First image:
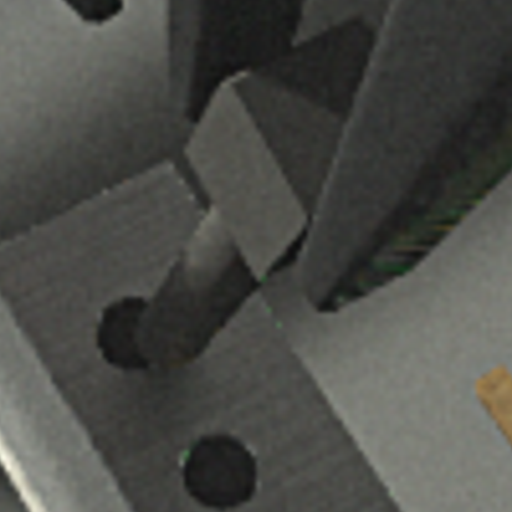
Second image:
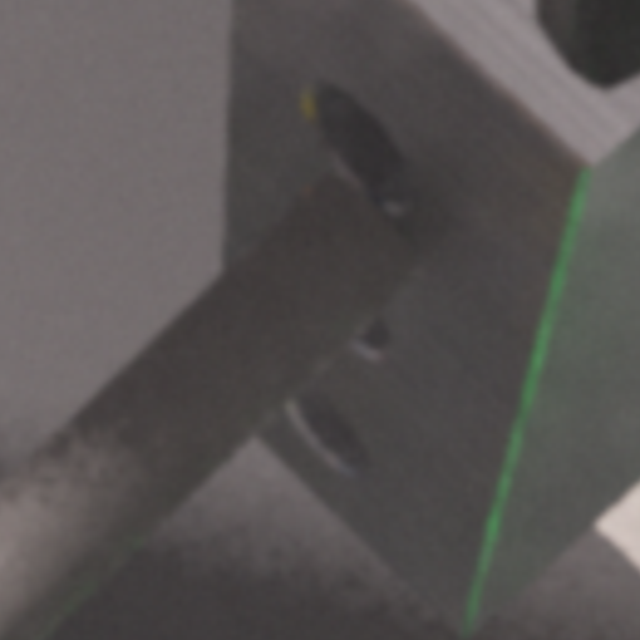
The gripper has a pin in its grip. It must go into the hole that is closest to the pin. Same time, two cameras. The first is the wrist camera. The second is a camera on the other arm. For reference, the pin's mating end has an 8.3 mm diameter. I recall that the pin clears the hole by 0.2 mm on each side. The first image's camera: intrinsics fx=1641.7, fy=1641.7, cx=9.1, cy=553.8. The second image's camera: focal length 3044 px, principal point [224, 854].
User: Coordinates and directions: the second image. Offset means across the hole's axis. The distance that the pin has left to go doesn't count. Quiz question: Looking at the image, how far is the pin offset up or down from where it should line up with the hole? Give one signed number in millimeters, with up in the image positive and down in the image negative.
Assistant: -4.0 mm
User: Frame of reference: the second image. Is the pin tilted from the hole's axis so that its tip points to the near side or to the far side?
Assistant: Near side
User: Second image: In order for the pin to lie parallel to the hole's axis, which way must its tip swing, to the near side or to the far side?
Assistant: Far side
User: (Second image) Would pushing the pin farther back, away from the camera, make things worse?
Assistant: Yes
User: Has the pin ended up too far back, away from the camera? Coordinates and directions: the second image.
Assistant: Yes
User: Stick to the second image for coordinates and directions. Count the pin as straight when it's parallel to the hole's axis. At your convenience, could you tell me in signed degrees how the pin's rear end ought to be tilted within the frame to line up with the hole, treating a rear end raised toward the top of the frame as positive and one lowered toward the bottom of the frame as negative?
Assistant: +4°
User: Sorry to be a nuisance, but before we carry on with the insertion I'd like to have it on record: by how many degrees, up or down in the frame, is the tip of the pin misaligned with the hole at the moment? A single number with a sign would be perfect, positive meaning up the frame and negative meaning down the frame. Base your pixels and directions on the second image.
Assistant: +4°
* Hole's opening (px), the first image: [133, 333]
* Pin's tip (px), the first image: [170, 334]
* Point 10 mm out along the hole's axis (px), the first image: [140, 297]
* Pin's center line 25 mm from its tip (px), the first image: [216, 273]
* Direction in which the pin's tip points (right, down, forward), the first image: [-0.09, 0.12, 0.99]
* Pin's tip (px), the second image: [373, 224]
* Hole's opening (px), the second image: [358, 148]
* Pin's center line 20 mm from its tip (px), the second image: [131, 456]
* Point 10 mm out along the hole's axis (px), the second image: [235, 252]
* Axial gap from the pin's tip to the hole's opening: 0.17 cm
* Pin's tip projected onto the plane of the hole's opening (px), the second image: [393, 207]
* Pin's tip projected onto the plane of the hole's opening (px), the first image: [169, 340]
